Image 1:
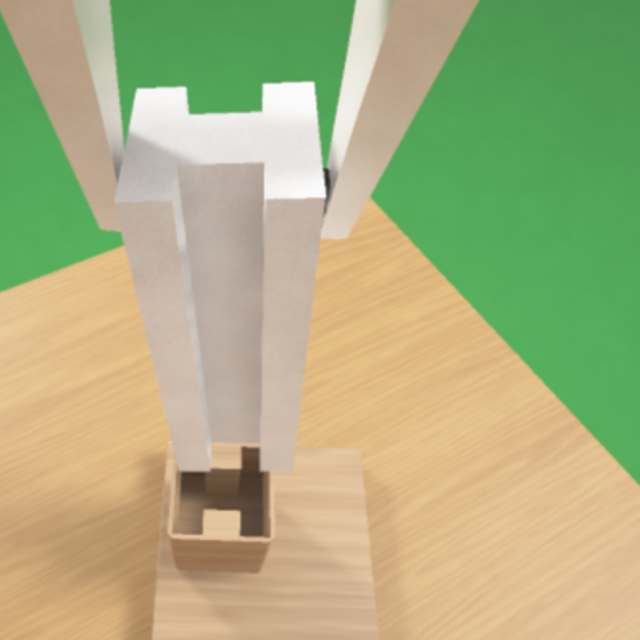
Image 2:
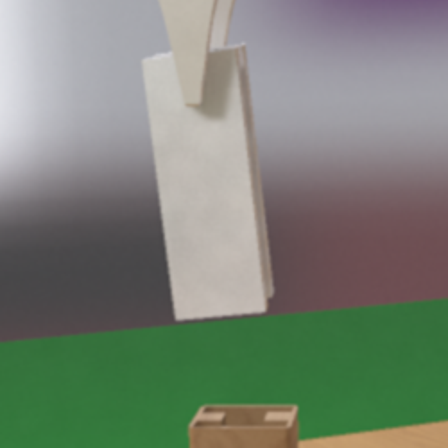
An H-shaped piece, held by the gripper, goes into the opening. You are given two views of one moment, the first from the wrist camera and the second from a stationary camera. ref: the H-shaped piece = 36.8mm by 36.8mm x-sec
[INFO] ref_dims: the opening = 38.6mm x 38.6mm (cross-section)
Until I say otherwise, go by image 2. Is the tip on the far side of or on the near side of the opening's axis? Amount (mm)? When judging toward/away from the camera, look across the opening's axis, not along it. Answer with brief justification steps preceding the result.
Image 2: tip at (225, 305), opening at (244, 416)
Image 1: tip at (236, 422), opening at (222, 489)
Let g be the gap along the axis, d the offset away from image 2's camera, and s the offset to the right in image 2
s ≈ -6.4 mm
In image 2 it looks 46.2 mm out along the axis: 0.98 g + 0.22 d = 46.2
In image 1 it looks 3.0 mm across the axis (right is positive): 0.99 d + 0.17 s = 3.0
Solving: g = 46.2 mm, d = 4.1 mm
Answer: far side, 4.1 mm
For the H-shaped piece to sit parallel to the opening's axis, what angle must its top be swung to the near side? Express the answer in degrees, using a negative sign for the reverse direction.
-4
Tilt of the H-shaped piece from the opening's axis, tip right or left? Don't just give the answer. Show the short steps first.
Tip at (225, 305)
50 mm back along its center line: (211, 186)
If it were straight, that would be at (221, 185)
The difference has a component of 10.7 px left
At about 2.45 px/mm, that's 10.7 / 2.45 = 4.4 mm
Its top leans asin(4.4 / 50) = 5° that way, so its tip points right
Answer: right
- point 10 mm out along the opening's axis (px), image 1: (223, 480)
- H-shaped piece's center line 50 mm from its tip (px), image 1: (231, 325)
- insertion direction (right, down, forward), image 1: [-0.01, 0.48, 0.88]
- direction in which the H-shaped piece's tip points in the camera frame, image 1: [0.06, 0.55, 0.83]
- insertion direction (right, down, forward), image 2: [0.04, 0.98, 0.19]
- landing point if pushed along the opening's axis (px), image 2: (229, 414)
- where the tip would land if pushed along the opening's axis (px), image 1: (230, 473)
